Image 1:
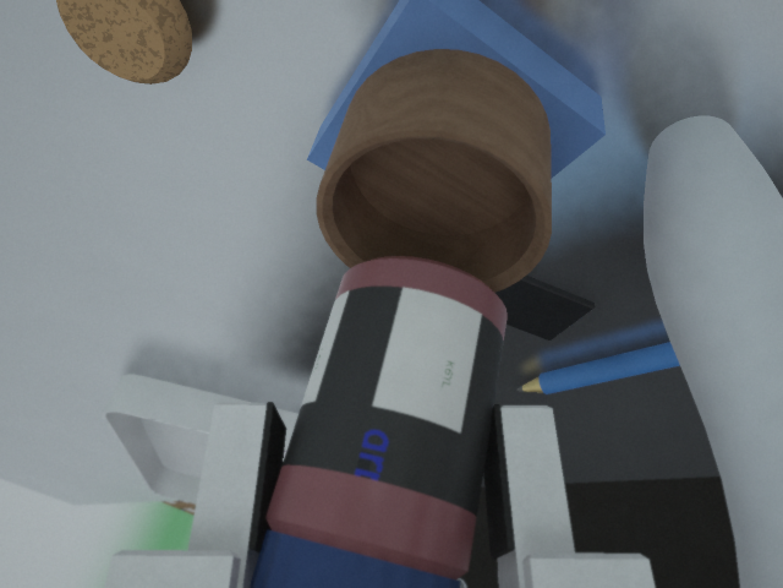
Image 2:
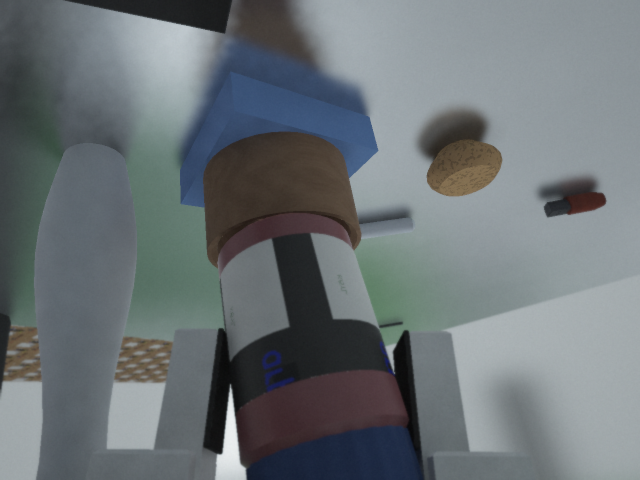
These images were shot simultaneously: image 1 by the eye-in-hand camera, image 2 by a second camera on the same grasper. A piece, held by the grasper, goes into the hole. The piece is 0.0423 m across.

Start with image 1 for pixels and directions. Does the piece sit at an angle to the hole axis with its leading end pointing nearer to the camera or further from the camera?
Nearer
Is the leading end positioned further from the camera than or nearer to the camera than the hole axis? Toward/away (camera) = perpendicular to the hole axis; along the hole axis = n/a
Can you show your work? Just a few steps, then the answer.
Image 1: leading end at (423, 297), hole at (430, 229)
Image 2: leading end at (284, 251), hole at (286, 249)
Let g be the gap along the axis, d the offset away from image 1's camera, and s the offset to the right in image 1
s ≈ 1.3 mm
In image 1 it looks 17.1 mm out along the axis: 0.72 g + 0.69 d = 17.1
In image 2 it looks 0.6 mm out along the axis: 0.91 g - 0.41 d - 0.02 s = 0.6
Solving: g = 8.1 mm, d = 16.4 mm
Answer: Further
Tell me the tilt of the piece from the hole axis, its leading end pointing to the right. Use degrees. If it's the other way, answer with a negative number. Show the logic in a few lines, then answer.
Leading end at (423, 297)
50 mm back along its center line: (375, 503)
If it were straight, that would be at (390, 498)
The difference has a component of 14.5 px to the left
At about 4.89 px/mm, that's 14.5 / 4.89 = 3.0 mm
Its rear end leans asin(3.0 / 50) = 3° that way, so its leading end points to the right
Answer: 3
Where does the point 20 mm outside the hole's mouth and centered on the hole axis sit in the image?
(418, 296)
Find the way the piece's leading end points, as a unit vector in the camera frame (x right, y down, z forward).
[0.23, -0.87, 0.44]
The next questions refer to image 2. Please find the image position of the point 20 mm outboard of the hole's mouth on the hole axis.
(293, 301)
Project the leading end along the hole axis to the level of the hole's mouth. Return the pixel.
(281, 229)
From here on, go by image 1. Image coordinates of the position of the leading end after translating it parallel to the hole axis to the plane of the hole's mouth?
(427, 273)
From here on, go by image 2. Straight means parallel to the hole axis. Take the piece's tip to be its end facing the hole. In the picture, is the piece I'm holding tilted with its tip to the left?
Yes
